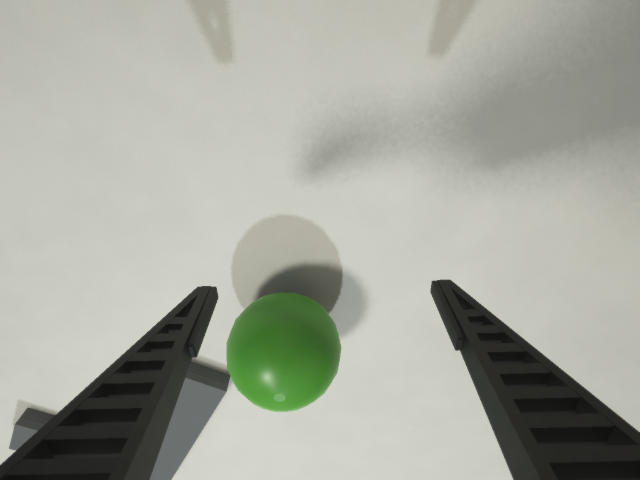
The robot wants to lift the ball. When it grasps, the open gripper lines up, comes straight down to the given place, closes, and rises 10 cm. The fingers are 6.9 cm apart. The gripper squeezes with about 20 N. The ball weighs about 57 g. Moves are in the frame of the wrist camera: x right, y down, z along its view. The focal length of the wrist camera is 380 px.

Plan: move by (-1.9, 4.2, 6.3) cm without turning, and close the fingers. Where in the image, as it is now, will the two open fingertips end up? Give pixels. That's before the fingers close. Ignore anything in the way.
(212, 360) and (353, 356)

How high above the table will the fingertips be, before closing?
3.4 cm

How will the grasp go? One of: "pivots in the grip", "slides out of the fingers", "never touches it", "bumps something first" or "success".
success

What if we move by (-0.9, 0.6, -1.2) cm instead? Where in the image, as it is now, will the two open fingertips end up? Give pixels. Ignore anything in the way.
(175, 317) and (411, 311)

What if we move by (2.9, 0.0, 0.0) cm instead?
(307, 291) and (520, 285)

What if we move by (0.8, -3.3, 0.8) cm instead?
(247, 194) and (446, 188)
